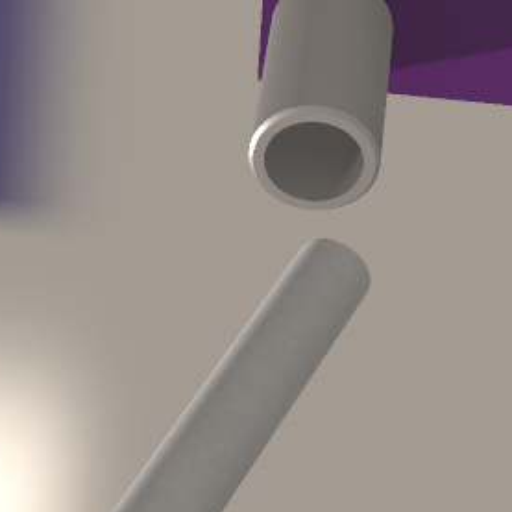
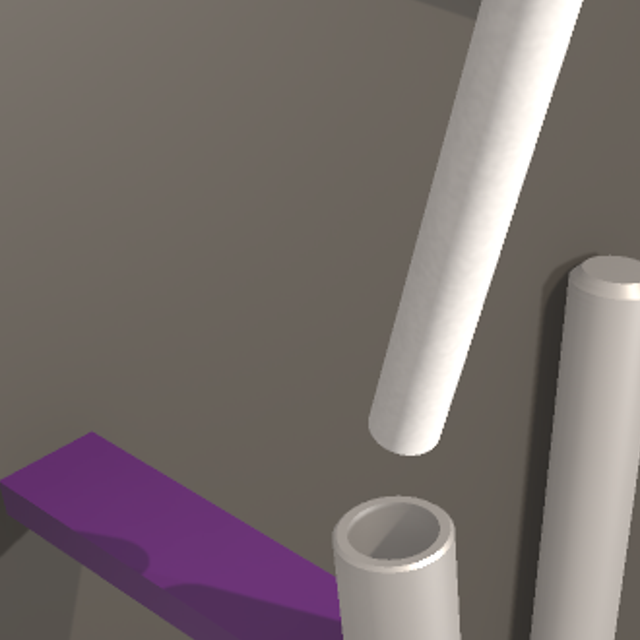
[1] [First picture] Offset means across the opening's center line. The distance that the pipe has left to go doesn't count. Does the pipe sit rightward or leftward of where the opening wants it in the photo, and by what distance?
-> Rightward, 3.0 mm
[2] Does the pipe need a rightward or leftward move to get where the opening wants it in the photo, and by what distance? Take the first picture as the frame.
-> Leftward, 3.0 mm
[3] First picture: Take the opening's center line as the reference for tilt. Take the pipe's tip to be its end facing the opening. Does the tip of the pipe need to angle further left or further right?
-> Further left
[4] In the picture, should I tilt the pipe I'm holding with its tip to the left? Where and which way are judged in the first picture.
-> Yes
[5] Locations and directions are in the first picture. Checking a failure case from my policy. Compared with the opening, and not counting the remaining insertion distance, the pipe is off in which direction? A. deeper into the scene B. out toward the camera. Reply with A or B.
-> A
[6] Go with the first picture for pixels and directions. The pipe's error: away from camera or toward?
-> Away from the camera.
